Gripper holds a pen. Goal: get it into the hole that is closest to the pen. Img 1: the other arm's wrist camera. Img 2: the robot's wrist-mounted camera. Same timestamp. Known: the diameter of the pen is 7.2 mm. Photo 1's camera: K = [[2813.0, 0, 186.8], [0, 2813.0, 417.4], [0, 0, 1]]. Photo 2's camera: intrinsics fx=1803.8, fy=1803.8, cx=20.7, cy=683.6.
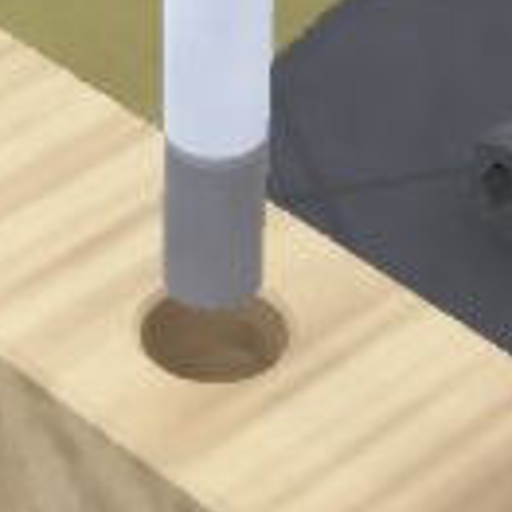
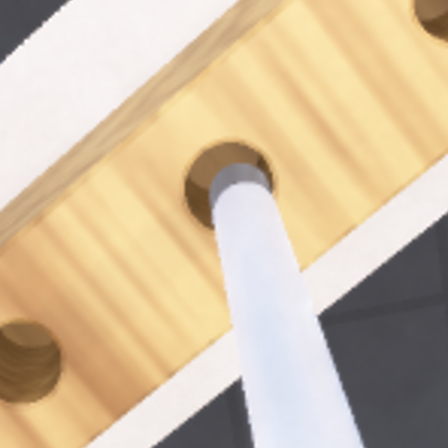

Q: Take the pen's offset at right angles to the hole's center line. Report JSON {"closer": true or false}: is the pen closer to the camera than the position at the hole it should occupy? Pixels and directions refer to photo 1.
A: {"closer": false}
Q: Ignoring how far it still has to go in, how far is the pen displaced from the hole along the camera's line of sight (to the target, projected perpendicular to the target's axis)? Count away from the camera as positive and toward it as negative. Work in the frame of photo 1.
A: +1.0 mm
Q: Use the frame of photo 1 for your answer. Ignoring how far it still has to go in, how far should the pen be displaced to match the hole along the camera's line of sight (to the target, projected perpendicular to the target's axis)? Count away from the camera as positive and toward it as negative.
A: -1.0 mm
